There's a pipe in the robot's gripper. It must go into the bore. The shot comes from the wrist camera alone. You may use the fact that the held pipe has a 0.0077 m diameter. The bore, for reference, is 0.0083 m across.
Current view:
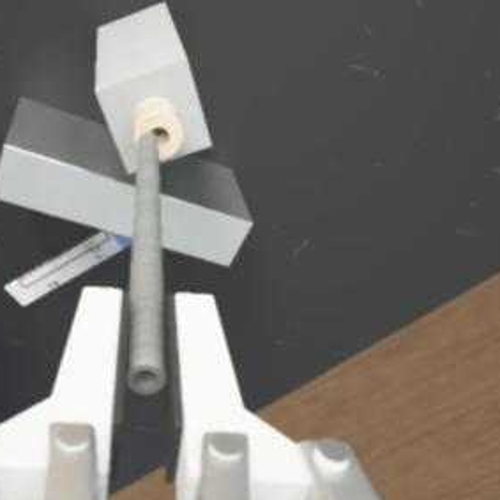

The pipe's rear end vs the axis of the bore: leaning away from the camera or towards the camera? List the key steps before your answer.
If it were straight, the pipe would be seen about 23° from end-on
It's seen about 18° from end-on
Its rear end leans 23 - 18 = 5° towards the camera, so its tip points away from the camera
Answer: towards

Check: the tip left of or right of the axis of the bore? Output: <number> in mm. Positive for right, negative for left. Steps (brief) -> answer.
Tip at [148, 141], bore at [158, 137]
Gap along the axis ≈ 1.7 mm
Pushed straight in, it lands at [147, 139]
Its miss has a component of 11.3 px left
Scale that way ≈ 2.6 px/mm
Offset = 11.3 / 2.6 = 4.3 mm
Answer: -4.3

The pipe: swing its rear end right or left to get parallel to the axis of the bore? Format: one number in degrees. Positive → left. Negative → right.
-3

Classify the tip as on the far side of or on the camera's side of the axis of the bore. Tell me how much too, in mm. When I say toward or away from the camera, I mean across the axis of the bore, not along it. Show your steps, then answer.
Tip at [148, 141], bore at [158, 137]
Gap along the axis ≈ 1.7 mm
Pushed straight in, it lands at [147, 139]
Its miss has a component of 0.5 px away from the camera
Scale that way ≈ 2.47 px/mm
Offset = 0.5 / 2.47 = 0.2 mm
Answer: 0.2 mm to the far side

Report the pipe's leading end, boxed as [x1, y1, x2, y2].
[138, 131, 158, 151]

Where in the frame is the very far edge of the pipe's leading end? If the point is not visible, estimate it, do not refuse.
[149, 151]

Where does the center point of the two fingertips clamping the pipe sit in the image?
[146, 319]

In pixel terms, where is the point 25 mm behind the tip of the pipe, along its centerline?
[147, 164]

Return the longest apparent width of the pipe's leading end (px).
20

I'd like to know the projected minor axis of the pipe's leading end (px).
20

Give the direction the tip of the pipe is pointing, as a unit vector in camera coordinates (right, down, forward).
[0.01, -0.55, 0.84]

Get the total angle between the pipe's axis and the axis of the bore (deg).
6
